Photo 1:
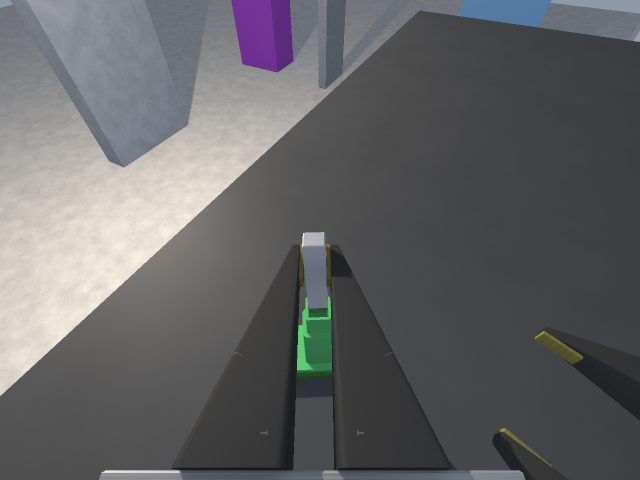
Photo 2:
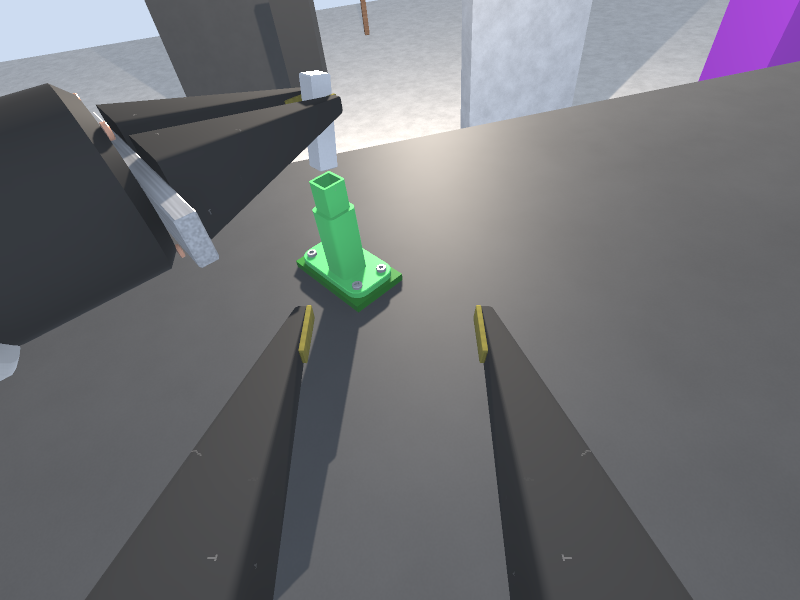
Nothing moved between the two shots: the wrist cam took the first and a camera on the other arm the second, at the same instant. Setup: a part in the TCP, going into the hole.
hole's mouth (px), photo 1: [318, 308]
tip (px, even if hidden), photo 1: [318, 301]
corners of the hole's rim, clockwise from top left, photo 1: [307, 299], [327, 298], [328, 316], [308, 317]
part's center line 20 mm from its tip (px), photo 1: [316, 270]
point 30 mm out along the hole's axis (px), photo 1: [317, 271]
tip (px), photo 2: [323, 167]
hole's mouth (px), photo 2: [326, 180]
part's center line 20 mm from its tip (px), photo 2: [318, 119]
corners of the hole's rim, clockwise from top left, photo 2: [312, 181], [328, 172], [341, 179], [324, 188]
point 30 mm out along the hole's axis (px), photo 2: [310, 112]
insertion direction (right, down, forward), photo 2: [0.09, 0.69, 0.72]
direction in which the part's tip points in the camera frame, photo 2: [-0.01, 0.79, 0.61]
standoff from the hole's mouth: 6.4 mm
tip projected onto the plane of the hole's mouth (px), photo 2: [326, 180]
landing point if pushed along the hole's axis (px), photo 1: [318, 307]

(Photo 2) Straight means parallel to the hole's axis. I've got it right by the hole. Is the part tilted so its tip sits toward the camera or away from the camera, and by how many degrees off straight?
Tip toward the camera, 7°

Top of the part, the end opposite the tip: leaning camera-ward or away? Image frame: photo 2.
Away

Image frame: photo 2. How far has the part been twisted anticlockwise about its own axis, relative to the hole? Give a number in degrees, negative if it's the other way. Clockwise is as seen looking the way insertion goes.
-3
